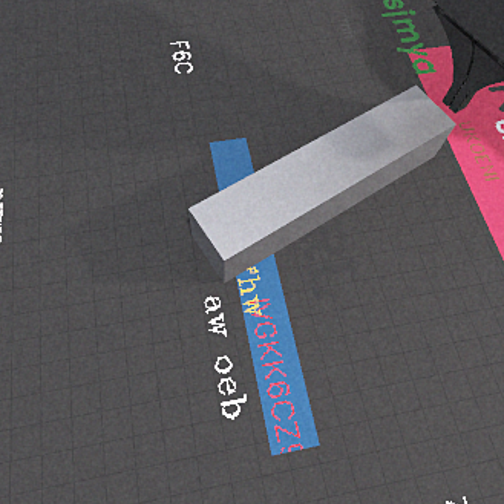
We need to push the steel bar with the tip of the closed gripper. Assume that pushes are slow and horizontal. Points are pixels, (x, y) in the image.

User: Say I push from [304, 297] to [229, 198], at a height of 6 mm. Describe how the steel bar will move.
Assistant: It slides, and turns clockwise by about 30° (seen from above).

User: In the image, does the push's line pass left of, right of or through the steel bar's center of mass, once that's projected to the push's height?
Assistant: Left of it

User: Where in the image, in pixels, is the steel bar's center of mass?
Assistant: [324, 179]

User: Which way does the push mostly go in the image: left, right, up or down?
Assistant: up
